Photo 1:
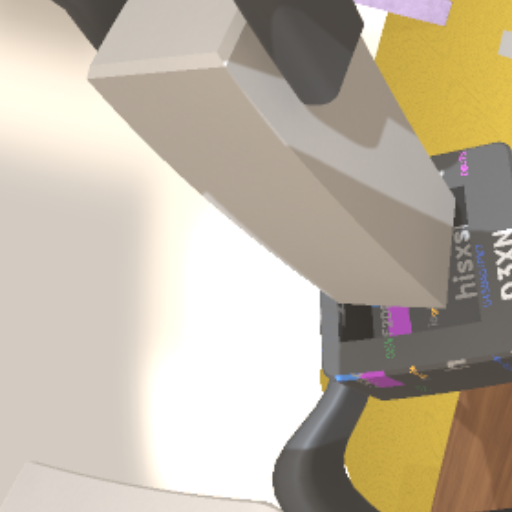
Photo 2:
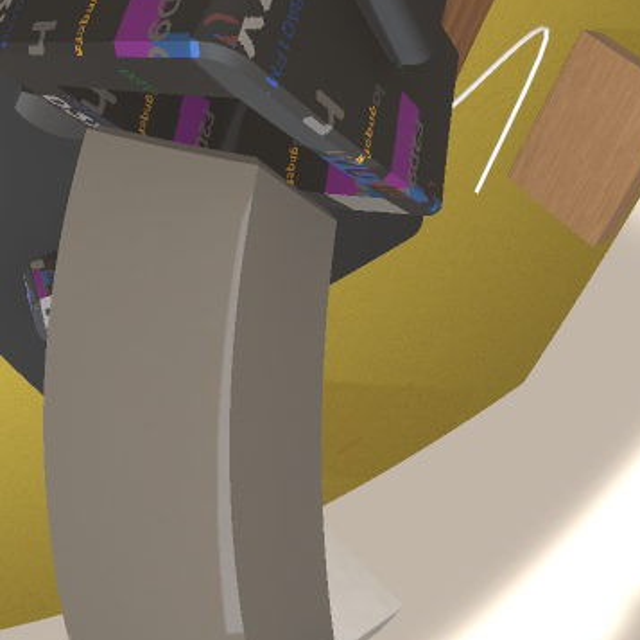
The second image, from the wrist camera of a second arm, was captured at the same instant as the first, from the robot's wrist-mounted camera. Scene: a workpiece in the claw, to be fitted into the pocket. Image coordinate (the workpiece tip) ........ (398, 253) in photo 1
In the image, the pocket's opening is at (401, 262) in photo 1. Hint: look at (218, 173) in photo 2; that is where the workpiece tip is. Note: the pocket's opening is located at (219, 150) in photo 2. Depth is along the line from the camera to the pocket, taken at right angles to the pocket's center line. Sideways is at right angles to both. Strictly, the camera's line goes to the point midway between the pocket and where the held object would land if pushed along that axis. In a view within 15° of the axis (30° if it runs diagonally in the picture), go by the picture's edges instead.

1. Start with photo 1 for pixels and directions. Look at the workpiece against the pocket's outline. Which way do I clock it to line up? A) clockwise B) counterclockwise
B

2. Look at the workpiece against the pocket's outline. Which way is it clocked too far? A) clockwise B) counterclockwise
A

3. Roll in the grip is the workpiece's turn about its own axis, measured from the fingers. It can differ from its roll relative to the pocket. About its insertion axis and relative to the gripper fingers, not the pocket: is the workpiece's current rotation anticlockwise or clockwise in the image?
anticlockwise

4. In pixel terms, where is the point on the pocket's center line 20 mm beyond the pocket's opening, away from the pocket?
(355, 215)

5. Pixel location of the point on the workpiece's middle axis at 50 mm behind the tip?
(253, 84)

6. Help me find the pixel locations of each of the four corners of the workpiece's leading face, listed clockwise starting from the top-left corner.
(360, 206), (452, 205), (443, 304), (345, 300)

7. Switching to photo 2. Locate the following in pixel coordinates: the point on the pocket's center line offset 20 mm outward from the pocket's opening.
(190, 341)

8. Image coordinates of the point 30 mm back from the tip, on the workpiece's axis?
(189, 457)

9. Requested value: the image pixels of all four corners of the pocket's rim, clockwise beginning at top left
(55, 84), (238, 98), (386, 198), (210, 179)

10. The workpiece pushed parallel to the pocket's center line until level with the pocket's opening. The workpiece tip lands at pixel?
(222, 153)

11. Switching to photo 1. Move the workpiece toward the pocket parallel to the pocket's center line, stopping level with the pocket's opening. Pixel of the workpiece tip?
(403, 257)

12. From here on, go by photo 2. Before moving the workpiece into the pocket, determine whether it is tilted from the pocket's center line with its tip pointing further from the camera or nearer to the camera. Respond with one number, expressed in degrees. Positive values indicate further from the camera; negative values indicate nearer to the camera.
0
